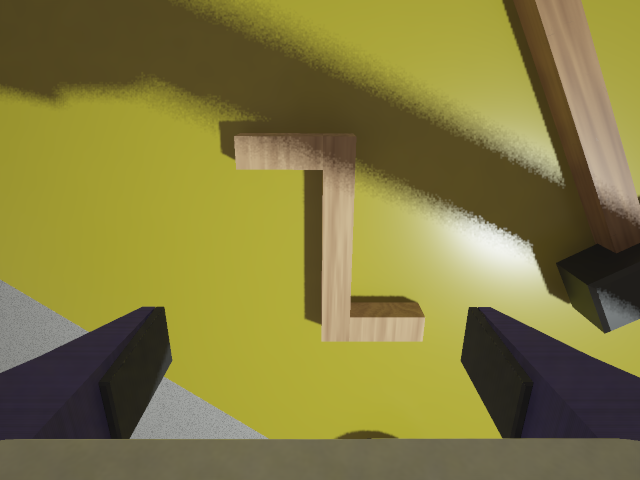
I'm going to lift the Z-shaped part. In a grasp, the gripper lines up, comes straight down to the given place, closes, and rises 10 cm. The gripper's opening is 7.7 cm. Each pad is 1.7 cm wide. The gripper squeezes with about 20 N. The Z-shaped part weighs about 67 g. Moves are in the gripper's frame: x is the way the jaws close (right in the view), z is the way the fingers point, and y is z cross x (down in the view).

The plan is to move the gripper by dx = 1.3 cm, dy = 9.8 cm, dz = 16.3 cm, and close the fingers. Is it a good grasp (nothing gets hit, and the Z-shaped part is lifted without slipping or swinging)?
No.
